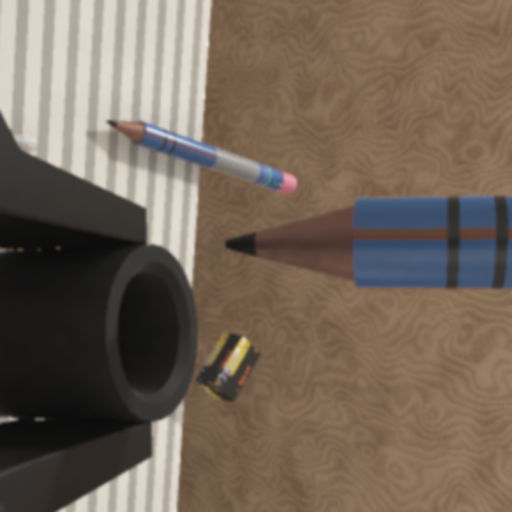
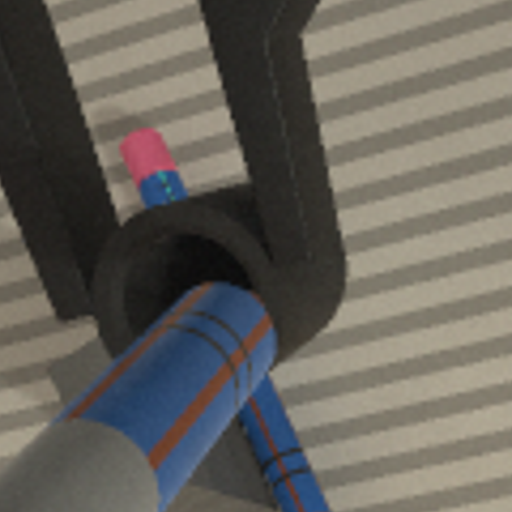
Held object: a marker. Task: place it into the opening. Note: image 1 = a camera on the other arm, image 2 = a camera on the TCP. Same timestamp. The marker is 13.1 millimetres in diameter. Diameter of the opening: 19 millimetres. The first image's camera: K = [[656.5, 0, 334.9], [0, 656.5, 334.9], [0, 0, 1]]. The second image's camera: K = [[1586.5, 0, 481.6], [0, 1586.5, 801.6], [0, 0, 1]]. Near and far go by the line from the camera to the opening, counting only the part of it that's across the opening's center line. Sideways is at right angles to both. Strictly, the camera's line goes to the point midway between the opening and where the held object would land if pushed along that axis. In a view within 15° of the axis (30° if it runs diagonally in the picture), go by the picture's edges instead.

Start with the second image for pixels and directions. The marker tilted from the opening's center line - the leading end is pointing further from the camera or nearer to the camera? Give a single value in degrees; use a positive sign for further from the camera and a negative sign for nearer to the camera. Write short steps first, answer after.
Leading end at (257,297)
50 mm back along its center line: (152,417)
If it were straight, that would be at (146,360)
The difference has a component of 23.4 px further from the camera
At about 9.15 px/mm, that's 23.4 / 9.15 = 2.6 mm
Its back end leans asin(2.6 / 50) = 3° that way, so its leading end points nearer to the camera
Answer: -3

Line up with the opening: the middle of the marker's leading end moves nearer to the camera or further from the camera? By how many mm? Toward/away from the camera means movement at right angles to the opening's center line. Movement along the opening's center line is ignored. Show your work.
The second image: leading end at (257,297), opening at (187,306)
The first image: leading end at (226,244), opening at (157,332)
Let g be the gap along the axis, d the offset away from the second image's camera, and s the offset downward in the second image
s ≈ 3.2 mm
In the second image it looks -8.7 mm out along the axis: 0.3 g + 0.95 d - 0.02 s = -8.7
In the first image it looks 10.0 mm out along the axis: 0.87 g + 0.12 d + 0.48 s = 10.0
Solving: g = 11.5 mm, d = -12.7 mm
Answer: 12.7 mm further

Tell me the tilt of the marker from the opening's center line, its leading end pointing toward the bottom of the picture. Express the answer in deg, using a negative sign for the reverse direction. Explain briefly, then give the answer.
Leading end at (257,297)
50 mm back along its center line: (152,417)
If it were straight, that would be at (146,360)
The difference has a component of 53.0 px toward the bottom of the picture
At about 10.22 px/mm, that's 53.0 / 10.22 = 5.2 mm
Its back end leans asin(5.2 / 50) = 6° that way, so its leading end points toward the top of the picture
Answer: -6

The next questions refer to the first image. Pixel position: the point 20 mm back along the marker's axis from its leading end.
(359,243)

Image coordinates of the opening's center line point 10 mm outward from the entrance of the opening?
(217,332)

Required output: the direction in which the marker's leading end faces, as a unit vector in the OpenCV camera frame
[-0.99, -0.02, 0.14]

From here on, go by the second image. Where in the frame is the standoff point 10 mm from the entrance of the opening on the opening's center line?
(167,316)

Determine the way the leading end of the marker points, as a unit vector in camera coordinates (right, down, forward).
[0.10, -0.52, 0.85]

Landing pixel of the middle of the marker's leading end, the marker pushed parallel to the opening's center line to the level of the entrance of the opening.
(276,287)

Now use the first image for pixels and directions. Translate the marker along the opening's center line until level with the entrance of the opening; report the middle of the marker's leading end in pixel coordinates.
(157,247)
